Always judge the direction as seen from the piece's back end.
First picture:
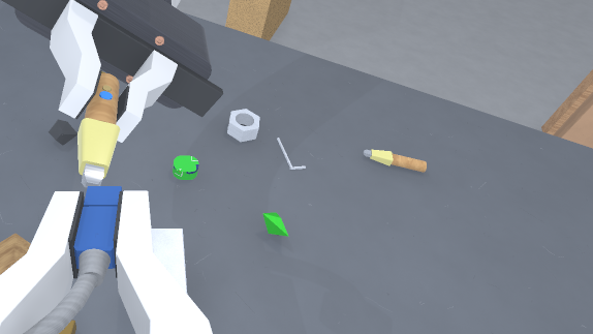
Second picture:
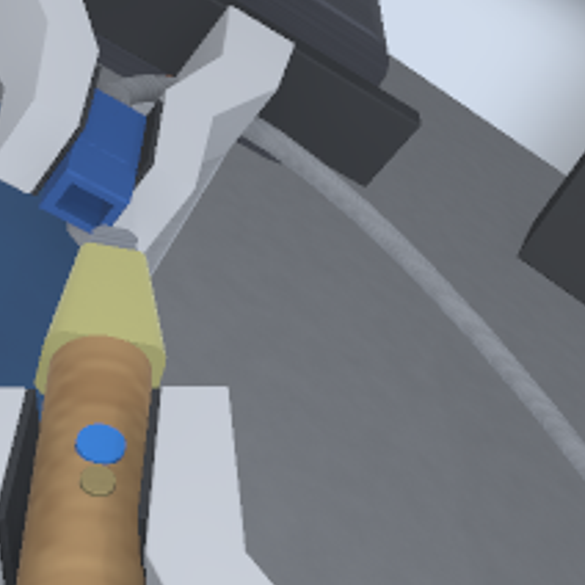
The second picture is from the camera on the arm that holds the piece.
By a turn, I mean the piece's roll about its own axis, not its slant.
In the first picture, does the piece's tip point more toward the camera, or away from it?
Toward
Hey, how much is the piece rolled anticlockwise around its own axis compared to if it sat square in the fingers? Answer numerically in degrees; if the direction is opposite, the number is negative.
-15
